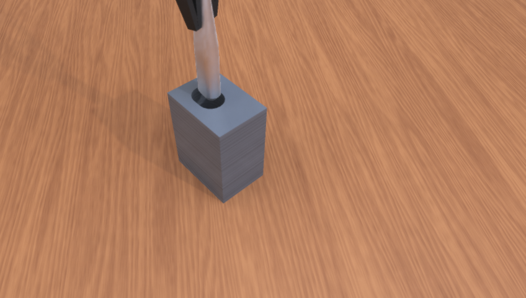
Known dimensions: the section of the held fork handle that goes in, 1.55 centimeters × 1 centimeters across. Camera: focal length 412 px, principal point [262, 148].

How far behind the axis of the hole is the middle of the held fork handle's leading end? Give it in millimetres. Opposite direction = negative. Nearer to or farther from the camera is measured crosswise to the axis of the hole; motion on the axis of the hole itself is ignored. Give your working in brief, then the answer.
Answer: Lower end at [209, 95], hole at [208, 97]
Gap along the axis ≈ 0.2 mm
Pushed straight in, it lands at [209, 96]
Its miss has a component of 0.9 px away from the viewer
Scale that way ≈ 1.09 px/mm
Offset = 0.9 / 1.09 = 0.8 mm
So: 0.8
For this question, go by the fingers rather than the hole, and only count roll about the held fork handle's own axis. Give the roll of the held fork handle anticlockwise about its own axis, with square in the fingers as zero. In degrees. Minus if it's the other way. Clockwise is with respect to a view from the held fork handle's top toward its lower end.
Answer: -18
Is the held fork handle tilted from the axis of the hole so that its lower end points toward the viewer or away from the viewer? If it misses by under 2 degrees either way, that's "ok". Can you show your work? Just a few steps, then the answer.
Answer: If it were straight, the held fork handle would be seen about 50° from end-on
It's seen about 49° from end-on
Its top leans 50 - 49 = 1° toward the viewer, so its lower end points away from the viewer
So: ok
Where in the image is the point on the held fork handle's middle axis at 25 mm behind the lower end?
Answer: [207, 61]
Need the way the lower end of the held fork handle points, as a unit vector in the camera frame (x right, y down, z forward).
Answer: [-0.04, 0.67, 0.74]
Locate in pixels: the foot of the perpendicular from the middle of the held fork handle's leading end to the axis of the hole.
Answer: [208, 96]
